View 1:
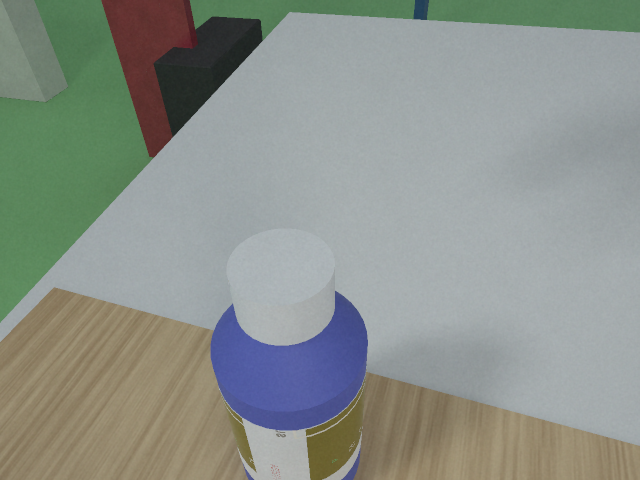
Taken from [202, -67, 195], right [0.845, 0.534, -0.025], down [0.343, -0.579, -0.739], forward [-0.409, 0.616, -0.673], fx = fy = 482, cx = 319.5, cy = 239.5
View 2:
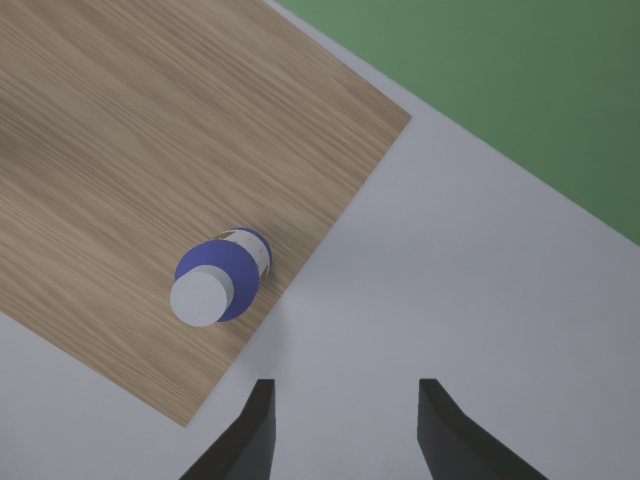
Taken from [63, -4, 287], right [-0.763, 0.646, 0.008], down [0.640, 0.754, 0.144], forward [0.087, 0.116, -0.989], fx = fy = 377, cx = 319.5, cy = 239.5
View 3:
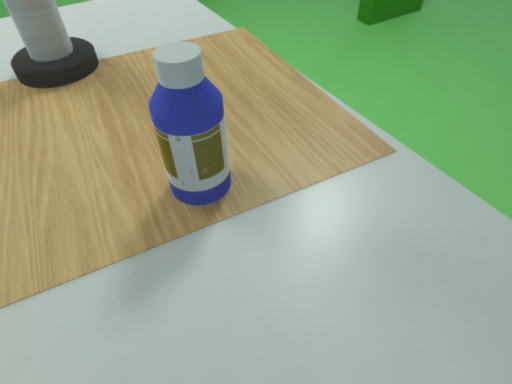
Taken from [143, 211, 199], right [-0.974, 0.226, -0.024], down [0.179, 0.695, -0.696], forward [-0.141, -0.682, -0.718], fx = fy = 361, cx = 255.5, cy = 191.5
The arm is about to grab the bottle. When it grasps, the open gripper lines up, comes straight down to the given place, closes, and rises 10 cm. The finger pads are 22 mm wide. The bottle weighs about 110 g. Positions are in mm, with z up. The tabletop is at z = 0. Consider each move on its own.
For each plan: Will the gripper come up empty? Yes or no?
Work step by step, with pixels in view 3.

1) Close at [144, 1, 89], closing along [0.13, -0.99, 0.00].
Open fingertips: [173, 63] and [190, 98]
Their height above the table: 89 mm
Way in: clear.
The fingers overlap it by 18 mm from their tips.
Width at the pads: 27 mm
Once gripped, the pads press on it head-on.
Weight: about 110 g
Center of mass: [192, 136], 0 mm horizontally from the middle of where it's gripped
The pads can hold that.
Answer: No

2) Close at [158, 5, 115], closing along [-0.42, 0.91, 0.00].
Open fingertips: [131, 29] and [170, 56]
Their height above the table: 115 mm
Way in: clear.
Between the pads: nothing. They close 9 mm short of it.
Answer: Yes

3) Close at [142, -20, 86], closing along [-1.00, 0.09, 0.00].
Open fingertips: [146, 71] and [218, 65]
Their height above the table: 86 mm
Way in: clear.
The fingers overlap it by 21 mm from their tips.
They meet a corner or a slope.
That's too steep for friction to hold.
Answer: Yes

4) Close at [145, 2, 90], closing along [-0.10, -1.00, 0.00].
Open fingertips: [181, 62] and [180, 100]
Their height above the table: 90 mm
Way in: clear.
The fingers overlap it by 17 mm from their tips.
Width at the pads: 27 mm
Once gripped, the pads press on it head-on.
Weight: about 110 g
Center of mass: [192, 136], 0 mm horizontally from the middle of where it's gripped
The pads can hold that.
Answer: No
